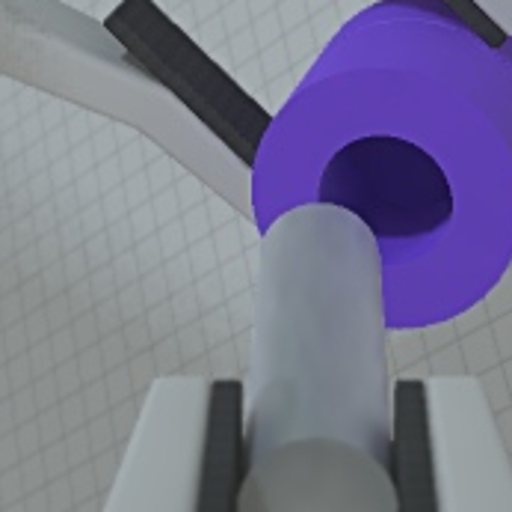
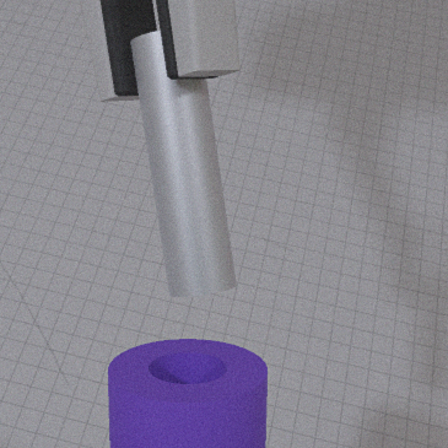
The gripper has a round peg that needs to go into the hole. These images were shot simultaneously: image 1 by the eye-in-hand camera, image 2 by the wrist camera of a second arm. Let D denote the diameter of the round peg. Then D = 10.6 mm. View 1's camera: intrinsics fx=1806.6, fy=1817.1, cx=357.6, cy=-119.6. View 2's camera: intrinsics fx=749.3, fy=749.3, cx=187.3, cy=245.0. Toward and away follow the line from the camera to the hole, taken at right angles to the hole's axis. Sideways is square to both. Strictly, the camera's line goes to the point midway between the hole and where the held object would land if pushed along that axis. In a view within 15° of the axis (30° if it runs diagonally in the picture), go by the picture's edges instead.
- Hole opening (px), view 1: (385,200)
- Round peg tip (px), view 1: (318,260)
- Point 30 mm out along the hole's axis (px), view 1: (313,346)
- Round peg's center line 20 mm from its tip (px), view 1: (318,371)
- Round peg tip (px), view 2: (203,290)
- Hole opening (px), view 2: (187,367)
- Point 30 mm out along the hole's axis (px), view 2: (187,185)
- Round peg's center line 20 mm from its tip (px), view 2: (183,162)
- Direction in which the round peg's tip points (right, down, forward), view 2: [0.15, 0.99, 0.08]
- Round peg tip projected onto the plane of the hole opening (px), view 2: (202,373)
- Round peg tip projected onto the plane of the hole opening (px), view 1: (351,200)
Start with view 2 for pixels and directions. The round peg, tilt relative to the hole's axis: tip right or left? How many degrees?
Right, 8.6°
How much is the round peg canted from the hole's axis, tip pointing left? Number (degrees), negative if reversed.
-8.6
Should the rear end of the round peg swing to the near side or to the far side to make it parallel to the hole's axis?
Near side
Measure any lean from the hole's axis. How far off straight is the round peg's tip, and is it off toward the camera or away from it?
9.3°, toward the camera
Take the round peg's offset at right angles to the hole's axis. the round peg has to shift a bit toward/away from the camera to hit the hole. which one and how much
away, 2.2 mm
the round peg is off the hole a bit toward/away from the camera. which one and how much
toward, 2.2 mm
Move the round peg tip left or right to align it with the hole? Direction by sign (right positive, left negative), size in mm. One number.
-2.4
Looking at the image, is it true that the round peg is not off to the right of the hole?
No
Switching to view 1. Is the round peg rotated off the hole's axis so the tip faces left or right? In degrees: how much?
Left, 11.5°
